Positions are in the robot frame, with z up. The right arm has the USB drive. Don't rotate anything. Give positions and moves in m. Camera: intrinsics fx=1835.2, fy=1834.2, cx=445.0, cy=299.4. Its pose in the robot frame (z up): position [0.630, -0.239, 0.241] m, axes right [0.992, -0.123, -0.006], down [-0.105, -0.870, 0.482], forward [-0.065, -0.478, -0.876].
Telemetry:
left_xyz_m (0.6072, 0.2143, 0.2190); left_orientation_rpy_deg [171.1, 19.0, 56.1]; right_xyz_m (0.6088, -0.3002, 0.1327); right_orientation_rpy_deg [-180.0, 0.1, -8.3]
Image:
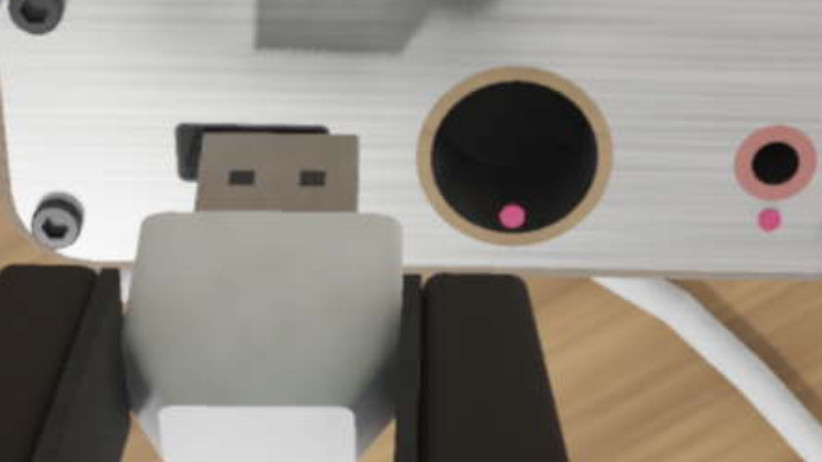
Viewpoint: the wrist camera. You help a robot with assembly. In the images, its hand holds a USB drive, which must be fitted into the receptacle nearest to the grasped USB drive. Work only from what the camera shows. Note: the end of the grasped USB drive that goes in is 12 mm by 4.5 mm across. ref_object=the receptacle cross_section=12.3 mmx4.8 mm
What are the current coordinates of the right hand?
(0.6088, -0.3002, 0.1327)

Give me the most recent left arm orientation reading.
[171.1, 19.0, 56.1]

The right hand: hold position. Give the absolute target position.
(0.6088, -0.3002, 0.1327)

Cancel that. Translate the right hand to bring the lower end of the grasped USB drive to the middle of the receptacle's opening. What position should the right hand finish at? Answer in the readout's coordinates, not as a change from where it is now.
(0.6049, -0.3040, 0.1232)
